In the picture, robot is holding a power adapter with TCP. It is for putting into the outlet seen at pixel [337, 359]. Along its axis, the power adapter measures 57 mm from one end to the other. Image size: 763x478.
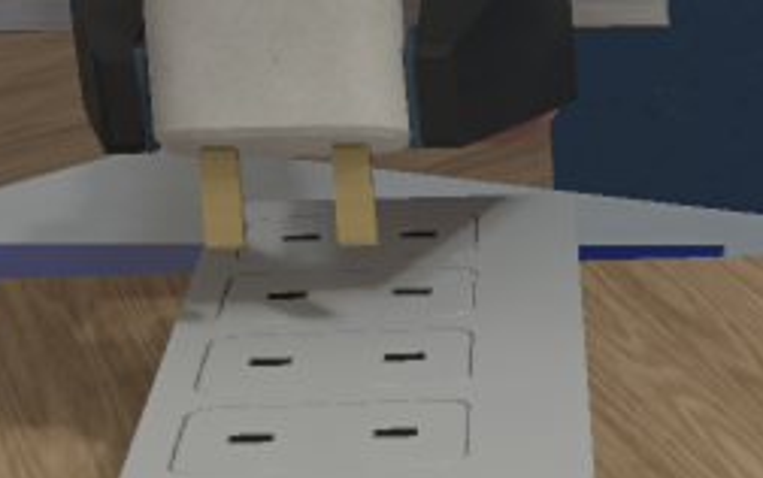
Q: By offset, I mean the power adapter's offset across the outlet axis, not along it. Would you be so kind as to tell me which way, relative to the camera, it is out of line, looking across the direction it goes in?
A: Away from the camera

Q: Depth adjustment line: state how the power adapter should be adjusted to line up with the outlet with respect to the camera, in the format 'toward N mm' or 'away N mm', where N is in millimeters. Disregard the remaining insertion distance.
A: toward 18.8 mm

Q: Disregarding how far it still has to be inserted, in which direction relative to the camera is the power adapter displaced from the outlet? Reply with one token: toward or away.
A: away

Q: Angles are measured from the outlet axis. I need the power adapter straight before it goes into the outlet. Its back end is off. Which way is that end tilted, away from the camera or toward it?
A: Away from the camera.

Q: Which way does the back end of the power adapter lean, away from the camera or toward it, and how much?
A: Away from the camera, 21 degrees.

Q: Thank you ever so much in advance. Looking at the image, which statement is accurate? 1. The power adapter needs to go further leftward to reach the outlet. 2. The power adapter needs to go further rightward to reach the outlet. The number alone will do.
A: 2

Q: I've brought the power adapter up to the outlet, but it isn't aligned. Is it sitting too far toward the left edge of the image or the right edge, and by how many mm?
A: The left edge, 5.4 mm

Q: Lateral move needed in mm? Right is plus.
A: 5.4 mm

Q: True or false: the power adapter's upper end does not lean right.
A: false

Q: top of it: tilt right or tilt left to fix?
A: left

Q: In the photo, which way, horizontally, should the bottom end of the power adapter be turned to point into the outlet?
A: Right
